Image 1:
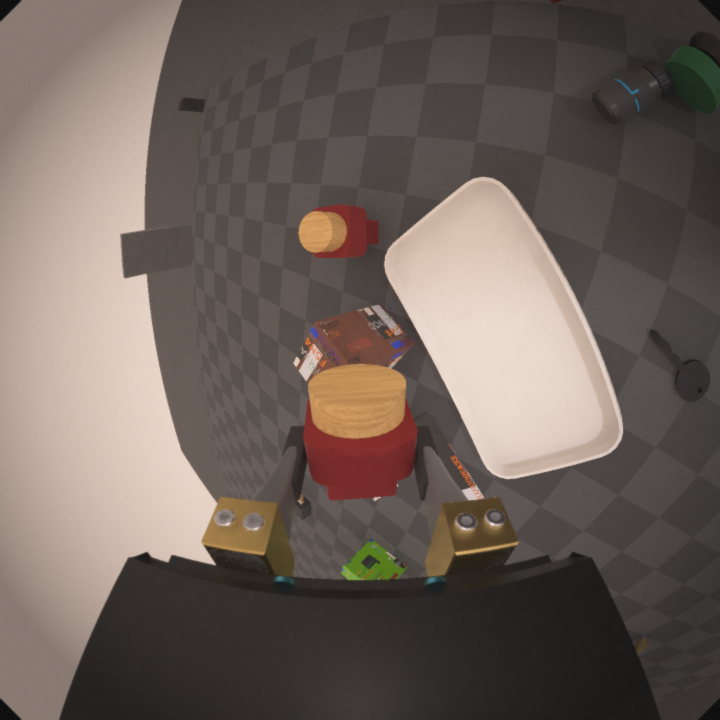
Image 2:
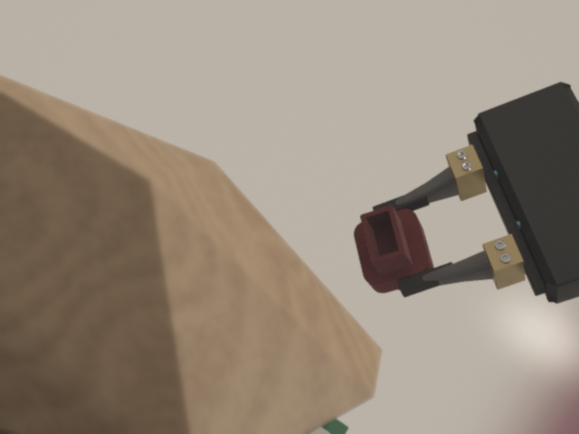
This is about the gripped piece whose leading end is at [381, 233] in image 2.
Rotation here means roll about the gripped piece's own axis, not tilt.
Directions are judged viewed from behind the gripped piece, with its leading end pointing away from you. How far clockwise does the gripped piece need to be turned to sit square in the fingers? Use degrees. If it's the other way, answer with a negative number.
4
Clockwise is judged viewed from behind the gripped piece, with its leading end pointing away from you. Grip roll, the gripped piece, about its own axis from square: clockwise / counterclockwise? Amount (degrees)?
counterclockwise, 4°
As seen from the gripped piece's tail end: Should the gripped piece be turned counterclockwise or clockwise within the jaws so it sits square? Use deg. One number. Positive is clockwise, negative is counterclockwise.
4
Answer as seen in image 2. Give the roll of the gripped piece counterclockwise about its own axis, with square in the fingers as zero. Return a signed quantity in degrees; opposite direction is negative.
-4
